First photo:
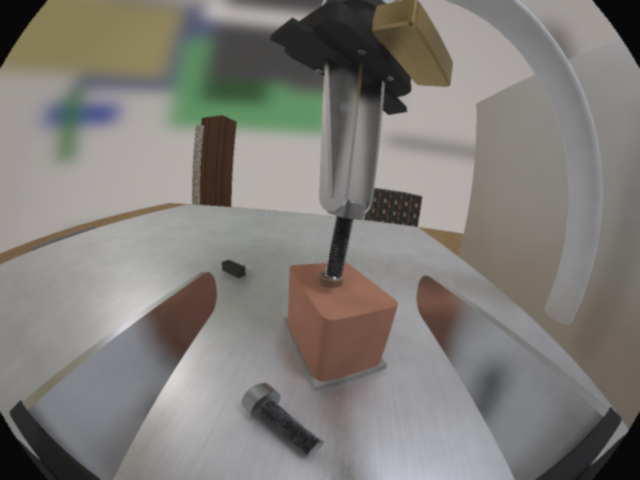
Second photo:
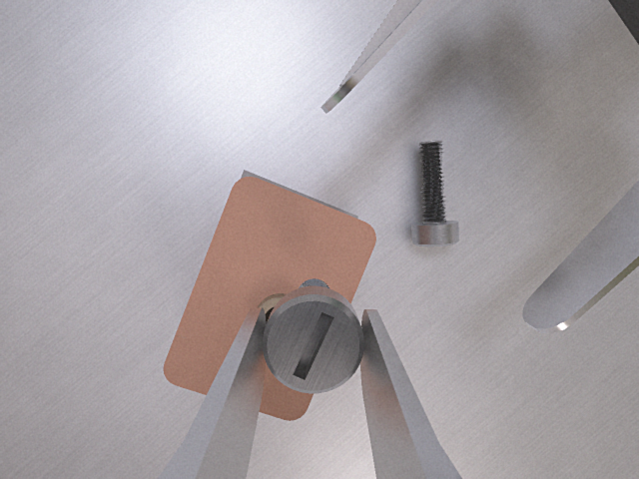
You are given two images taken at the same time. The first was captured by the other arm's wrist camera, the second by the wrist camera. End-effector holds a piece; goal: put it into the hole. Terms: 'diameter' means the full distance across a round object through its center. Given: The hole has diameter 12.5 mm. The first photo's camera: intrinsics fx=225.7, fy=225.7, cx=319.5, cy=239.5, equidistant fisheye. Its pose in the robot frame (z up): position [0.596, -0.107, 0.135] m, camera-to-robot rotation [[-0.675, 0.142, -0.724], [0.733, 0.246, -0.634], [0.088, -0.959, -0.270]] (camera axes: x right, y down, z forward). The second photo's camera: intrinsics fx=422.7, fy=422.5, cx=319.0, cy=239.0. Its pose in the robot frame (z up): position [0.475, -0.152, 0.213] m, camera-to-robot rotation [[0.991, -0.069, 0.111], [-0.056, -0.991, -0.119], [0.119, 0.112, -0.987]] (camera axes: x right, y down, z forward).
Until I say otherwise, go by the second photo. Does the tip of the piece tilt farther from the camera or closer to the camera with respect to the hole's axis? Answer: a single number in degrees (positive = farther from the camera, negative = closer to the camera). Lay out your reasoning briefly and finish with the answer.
If it were straight, the piece would be seen about 15° from end-on
It's seen about 13° from end-on
Its tail end leans 15 - 13 = 2° closer to the camera, so its tip points farther from the camera
=> +2
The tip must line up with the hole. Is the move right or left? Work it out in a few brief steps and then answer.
Tip at (314, 295), hole at (280, 322)
Gap along the axis ≈ 7.1 mm
Pushed straight in, it lands at (312, 290)
Its miss has a component of 38.2 px right
Scale that way ≈ 2.83 px/mm
Offset = 38.2 / 2.83 = 13.5 mm
=> Left
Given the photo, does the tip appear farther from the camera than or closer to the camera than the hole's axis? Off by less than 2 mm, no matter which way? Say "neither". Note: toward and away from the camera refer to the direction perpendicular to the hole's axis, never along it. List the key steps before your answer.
The second photo: tip at (314, 295), hole at (280, 322)
The first photo: tip at (332, 275), hole at (330, 275)
Let g be the gap along the axis, d the offset away from the second photo's camera, and s the offset to the right in the second photo
s ≈ 13.5 mm
In the second photo it looks -7.8 mm out along the axis: 0.3 g + 0.94 d - 0.14 s = -7.8
In the first photo it looks -0.1 mm out along the axis: 0.91 g + 0.19 d - 0.36 s = -0.1
Solving: g = 7.0 mm, d = -8.5 mm
=> Closer
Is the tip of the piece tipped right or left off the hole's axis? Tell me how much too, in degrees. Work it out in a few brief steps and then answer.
Tip at (314, 295)
50 mm back along its center line: (313, 346)
If it were straight, that would be at (338, 349)
The difference has a component of 23.3 px left
At about 4.53 px/mm, that's 23.3 / 4.53 = 5.1 mm
Its tail end leans asin(5.1 / 50) = 6° that way, so its tip points right
=> Right, 6°
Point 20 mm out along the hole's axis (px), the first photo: (333, 249)
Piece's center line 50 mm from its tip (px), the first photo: (348, 199)
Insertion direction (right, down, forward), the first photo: [-0.09, 0.96, 0.27]
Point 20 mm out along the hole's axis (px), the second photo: (282, 342)
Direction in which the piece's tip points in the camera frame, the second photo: [-0.01, -0.09, 1.00]
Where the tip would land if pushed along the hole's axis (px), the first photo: (331, 285)
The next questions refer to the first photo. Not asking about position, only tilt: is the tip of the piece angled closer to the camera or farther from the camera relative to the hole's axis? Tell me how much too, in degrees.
Closer, 4°
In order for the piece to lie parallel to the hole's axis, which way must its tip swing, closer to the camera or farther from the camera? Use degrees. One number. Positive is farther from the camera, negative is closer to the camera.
+4
